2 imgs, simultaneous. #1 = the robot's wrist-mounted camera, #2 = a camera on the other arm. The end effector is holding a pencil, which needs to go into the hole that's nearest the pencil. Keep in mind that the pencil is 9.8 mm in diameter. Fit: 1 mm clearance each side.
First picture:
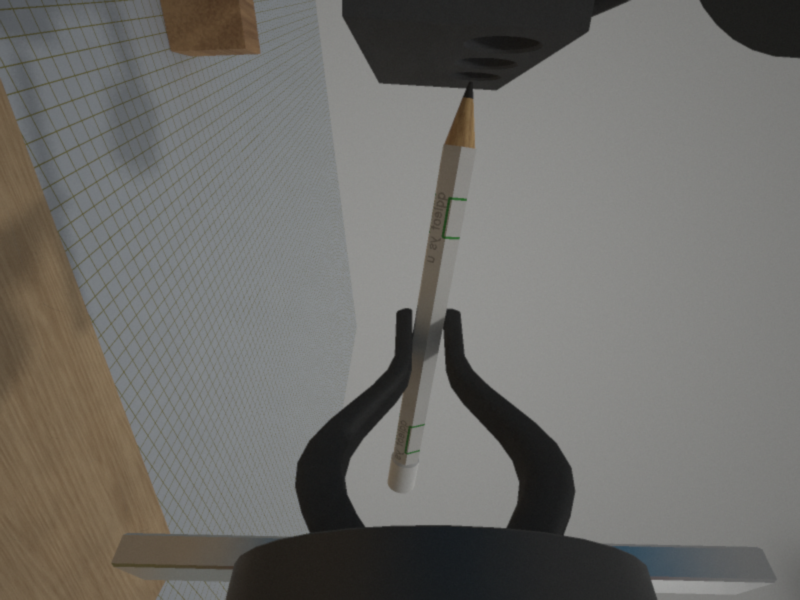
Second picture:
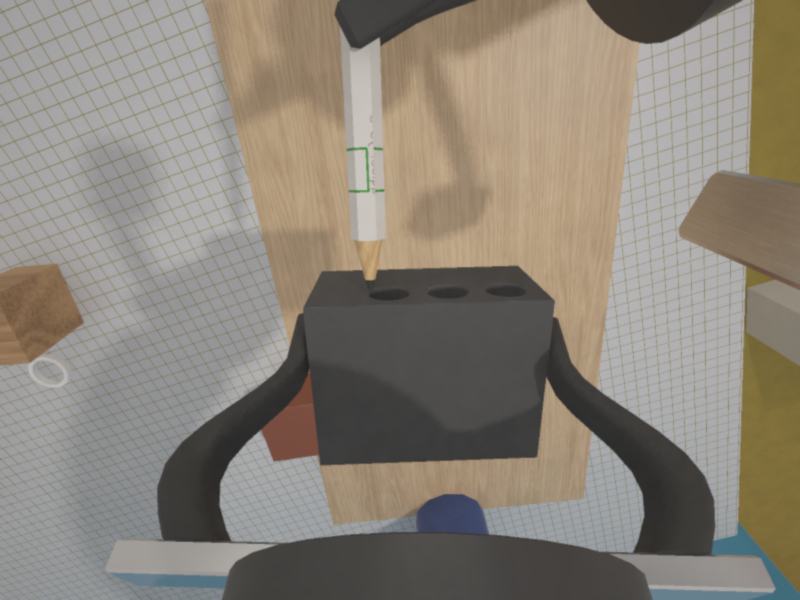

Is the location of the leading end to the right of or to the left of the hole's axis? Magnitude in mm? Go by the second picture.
Left, 5 mm

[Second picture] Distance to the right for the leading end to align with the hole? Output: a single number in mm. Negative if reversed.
5

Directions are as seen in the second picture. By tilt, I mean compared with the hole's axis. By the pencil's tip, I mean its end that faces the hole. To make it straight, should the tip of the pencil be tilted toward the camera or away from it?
The tip should be tilted 5° away from the camera.
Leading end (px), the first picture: (470, 81)
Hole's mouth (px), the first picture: (474, 76)
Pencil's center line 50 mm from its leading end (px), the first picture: (438, 268)
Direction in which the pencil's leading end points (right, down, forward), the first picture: [0.14, -0.93, -0.34]
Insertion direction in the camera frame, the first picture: [0.06, -0.94, -0.35]
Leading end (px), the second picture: (370, 291)
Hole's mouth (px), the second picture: (389, 292)
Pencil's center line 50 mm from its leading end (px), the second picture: (363, 107)
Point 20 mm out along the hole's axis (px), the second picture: (386, 225)
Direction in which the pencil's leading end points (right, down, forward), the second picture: [0.02, 0.96, 0.28]
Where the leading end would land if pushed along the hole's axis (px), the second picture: (370, 293)
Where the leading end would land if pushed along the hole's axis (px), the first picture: (471, 79)

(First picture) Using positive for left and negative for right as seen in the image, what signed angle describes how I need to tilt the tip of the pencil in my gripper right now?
4°
